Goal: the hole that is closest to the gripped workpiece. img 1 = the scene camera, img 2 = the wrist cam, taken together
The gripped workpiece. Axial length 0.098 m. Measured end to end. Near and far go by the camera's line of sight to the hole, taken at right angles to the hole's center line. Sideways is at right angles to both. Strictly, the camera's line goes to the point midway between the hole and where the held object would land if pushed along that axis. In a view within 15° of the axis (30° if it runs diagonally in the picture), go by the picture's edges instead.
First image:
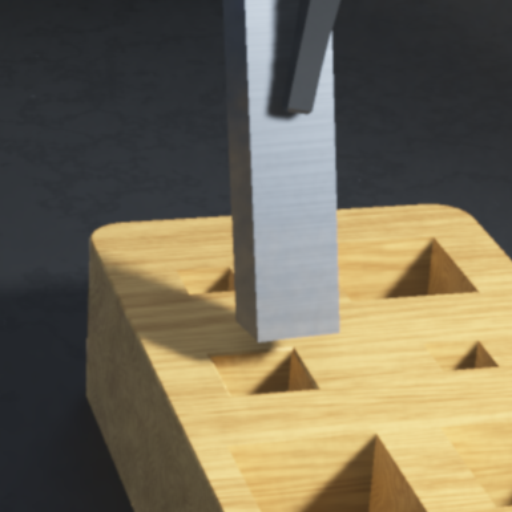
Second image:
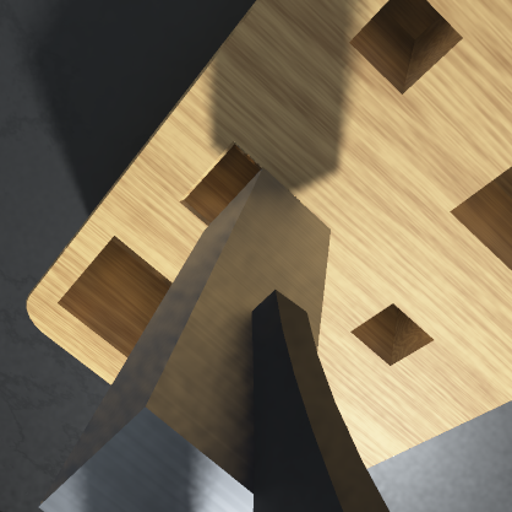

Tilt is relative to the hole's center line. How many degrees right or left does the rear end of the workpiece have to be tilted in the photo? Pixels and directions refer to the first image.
6° right.
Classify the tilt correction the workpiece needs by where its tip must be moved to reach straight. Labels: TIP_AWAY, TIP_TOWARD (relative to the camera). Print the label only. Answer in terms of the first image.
TIP_AWAY
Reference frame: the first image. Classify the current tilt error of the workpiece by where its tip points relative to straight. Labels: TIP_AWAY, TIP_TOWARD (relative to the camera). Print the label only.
TIP_TOWARD
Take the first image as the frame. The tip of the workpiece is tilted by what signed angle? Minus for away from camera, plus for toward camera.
+11°
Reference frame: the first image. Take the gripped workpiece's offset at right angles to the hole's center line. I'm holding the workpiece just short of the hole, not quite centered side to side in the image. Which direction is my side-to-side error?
Rightward.
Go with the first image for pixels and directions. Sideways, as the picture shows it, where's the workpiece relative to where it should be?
Too far right
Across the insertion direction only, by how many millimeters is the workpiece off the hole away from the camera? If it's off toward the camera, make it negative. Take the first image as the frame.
+7.7 mm
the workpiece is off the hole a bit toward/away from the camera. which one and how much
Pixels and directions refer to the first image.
away, 7.7 mm
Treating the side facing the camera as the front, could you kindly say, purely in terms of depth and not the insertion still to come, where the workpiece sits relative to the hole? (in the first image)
Behind it
